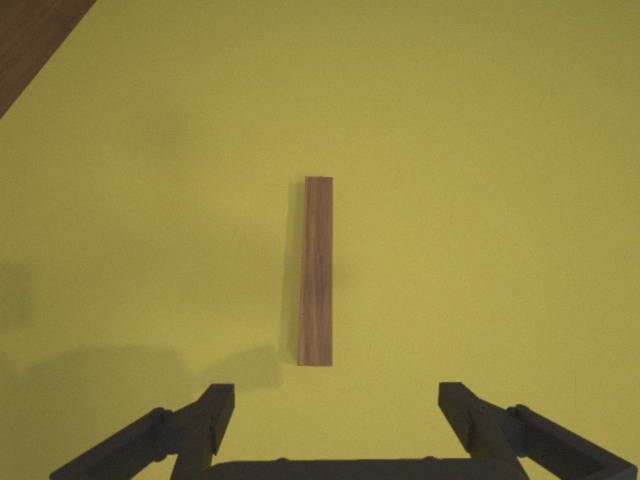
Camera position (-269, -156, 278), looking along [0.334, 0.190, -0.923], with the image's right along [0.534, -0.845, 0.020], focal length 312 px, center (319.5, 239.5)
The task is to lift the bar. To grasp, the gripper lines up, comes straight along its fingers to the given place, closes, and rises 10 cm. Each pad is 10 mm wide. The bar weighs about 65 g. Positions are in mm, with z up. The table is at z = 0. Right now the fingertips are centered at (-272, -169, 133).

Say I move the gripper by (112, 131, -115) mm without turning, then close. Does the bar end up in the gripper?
No

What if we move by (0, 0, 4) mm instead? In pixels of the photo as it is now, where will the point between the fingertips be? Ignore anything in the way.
(337, 394)

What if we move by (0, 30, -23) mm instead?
(283, 356)

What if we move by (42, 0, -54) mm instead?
(365, 324)

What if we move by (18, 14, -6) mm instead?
(331, 337)
